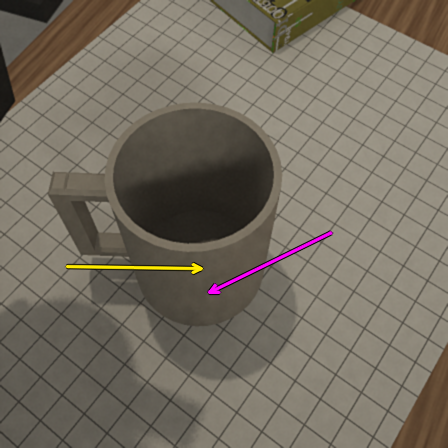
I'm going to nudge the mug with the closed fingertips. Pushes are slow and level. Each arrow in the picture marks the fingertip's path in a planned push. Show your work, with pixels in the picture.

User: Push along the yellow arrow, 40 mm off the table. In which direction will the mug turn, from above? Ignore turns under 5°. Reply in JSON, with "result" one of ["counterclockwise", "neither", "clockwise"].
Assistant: Center of mass: (185, 230)
Path: (67, 266) to (201, 268)
Looking along the push, its line passes 20 mm right of the center of mass.
Pushing on the right turns it counterclockwise.
Answer: {"result": "counterclockwise"}
